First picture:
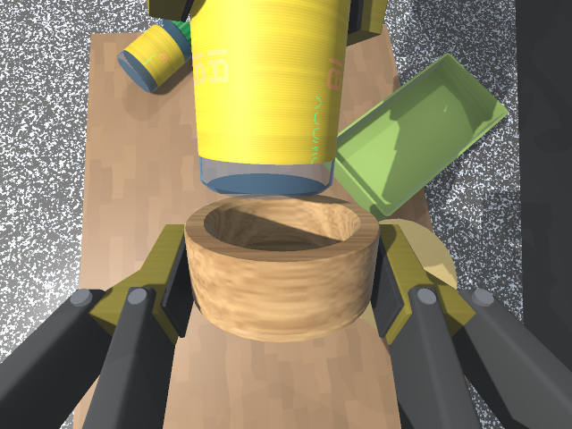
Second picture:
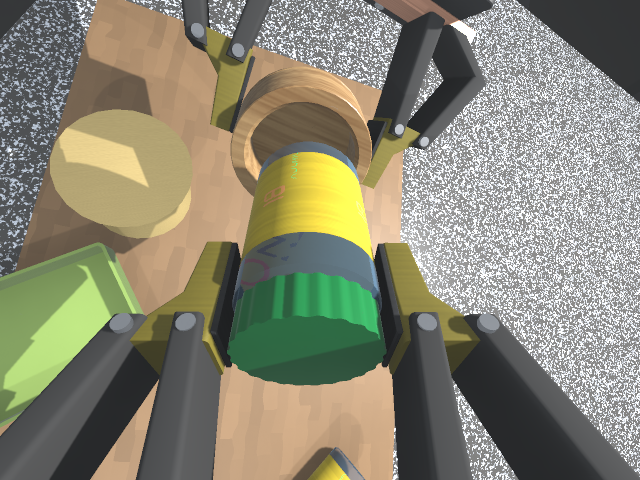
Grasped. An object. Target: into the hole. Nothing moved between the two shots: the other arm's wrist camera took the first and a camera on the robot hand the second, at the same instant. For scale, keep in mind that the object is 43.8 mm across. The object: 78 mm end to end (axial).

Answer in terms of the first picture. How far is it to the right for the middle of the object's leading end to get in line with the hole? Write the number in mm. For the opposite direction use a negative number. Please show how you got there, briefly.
Leading end at [267, 183], hole at [282, 216]
Gap along the axis ≈ 9.8 mm
Pushed straight in, it lands at [267, 211]
Its miss has a component of 14.2 px to the left
Scale that way ≈ 2.9 px/mm
Offset = 14.2 / 2.9 = 4.9 mm
=> 4.9

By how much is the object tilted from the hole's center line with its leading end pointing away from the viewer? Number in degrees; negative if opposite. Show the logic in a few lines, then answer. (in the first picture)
If it were straight, the object would be seen about 77° from end-on
It's seen about 78° from end-on
Its rear end leans 78 - 77 = 1° away from the viewer, so its leading end points toward the viewer
=> -1

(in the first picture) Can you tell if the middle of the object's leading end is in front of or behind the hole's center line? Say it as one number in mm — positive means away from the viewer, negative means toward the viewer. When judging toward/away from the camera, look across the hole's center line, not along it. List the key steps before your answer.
The first picture: leading end at [267, 183], hole at [282, 216]
The second picture: leading end at [308, 185], hole at [302, 160]
Let g be the gap along the axis, d the offset away from the first picture's camera, and s the offset to the right in the first picture
s ≈ -4.9 mm
In the first picture it looks 11.0 mm out along the axis: 0.94 g + 0.34 d + 0.01 s = 11.0
In the second picture it looks 10.9 mm out along the axis: 0.51 g + 0.78 d - 0.36 s = 10.9
Solving: g = 9.8 mm, d = 5.3 mm
=> 5.3

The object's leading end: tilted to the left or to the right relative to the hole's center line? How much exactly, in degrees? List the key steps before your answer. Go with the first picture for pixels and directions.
Leading end at [267, 183]
50 mm back along its center line: [270, 9]
If it were straight, that would be at [263, 7]
The difference has a component of 6.4 px to the right
At about 3.58 px/mm, that's 6.4 / 3.58 = 1.8 mm
Its rear end leans asin(1.8 / 50) = 2° that way, so its leading end points to the left
=> Left, 2 degrees
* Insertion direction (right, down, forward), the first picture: [0.00, 0.94, 0.35]
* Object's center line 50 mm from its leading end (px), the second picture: [307, 275]
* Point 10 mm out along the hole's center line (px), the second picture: [302, 172]
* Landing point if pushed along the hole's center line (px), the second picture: [307, 173]

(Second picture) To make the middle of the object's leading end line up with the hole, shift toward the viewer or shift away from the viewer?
Toward

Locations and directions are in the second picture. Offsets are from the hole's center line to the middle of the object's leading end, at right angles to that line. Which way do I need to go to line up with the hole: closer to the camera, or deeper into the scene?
Closer to the camera.

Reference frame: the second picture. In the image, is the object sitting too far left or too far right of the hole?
Right

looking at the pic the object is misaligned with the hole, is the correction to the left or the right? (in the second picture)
to the left
